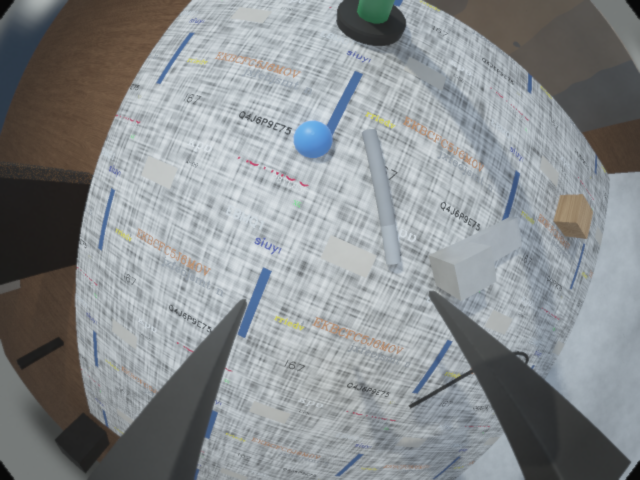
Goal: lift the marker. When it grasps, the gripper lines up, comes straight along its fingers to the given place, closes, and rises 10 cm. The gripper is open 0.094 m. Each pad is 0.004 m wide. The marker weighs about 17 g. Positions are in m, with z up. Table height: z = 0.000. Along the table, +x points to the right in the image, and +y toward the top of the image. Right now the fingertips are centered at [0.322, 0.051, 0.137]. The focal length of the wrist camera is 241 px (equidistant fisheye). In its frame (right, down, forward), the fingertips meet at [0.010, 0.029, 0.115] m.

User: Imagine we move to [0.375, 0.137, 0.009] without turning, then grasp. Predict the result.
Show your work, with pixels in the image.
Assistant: Open fingertips: [334, 172] and [421, 173]
Their height above the table: 0.009 m
Way in: clear.
The fingers overlap it by 0.008 m from their tips.
Width at the pads: 0.015 m
Once gripped, the pads press on it about 15° from head-on.
Weight: about 17 g
Center of mass: [382, 196]
The pads can hold that.
Answer: It's held firmly, and lifts cleanly.

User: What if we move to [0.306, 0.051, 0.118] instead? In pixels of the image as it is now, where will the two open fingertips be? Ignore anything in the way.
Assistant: [230, 289] and [390, 284]

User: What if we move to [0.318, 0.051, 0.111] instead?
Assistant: [252, 286] and [405, 280]

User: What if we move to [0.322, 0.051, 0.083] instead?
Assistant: [267, 275] and [397, 270]

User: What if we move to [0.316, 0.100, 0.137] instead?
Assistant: [231, 203] and [423, 197]
